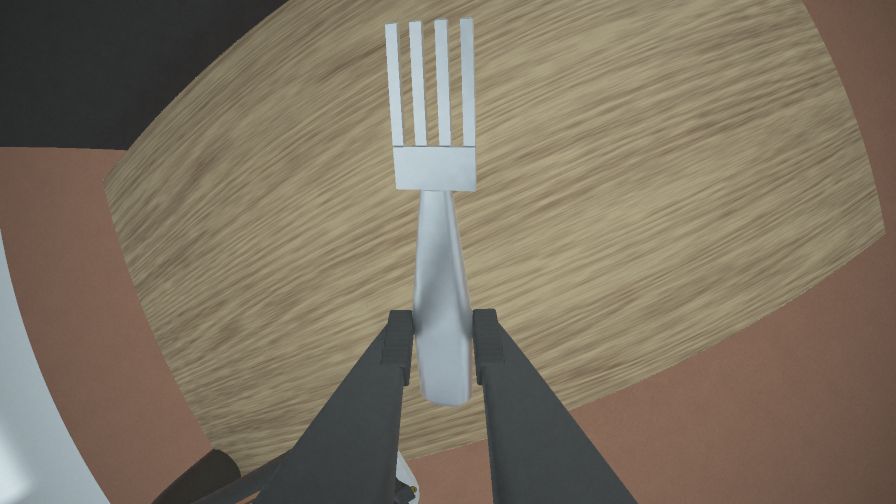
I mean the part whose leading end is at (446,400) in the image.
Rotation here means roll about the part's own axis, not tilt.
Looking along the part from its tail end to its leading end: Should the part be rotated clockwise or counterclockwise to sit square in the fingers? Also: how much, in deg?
11.8° counterclockwise

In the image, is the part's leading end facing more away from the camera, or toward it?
away

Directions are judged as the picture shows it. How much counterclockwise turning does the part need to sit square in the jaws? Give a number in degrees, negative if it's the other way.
11.8
